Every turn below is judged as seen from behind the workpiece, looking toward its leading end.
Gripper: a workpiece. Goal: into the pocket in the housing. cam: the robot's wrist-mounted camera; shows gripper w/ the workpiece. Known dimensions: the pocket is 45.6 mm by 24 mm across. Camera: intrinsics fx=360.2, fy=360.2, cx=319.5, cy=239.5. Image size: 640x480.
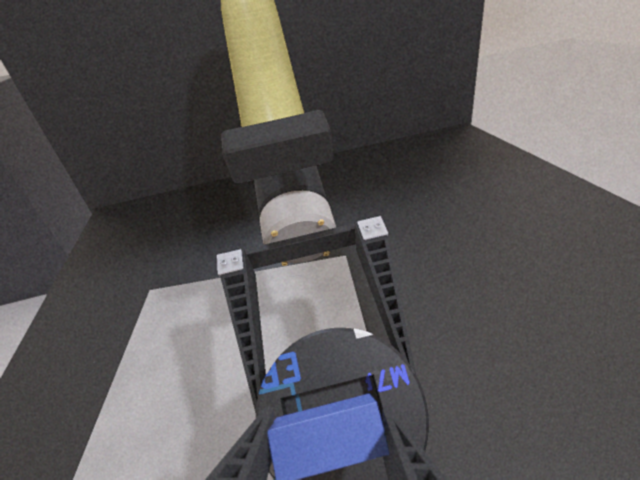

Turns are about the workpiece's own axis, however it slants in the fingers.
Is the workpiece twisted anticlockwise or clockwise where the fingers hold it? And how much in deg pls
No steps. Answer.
15 degrees anticlockwise
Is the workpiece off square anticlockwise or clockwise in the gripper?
anticlockwise
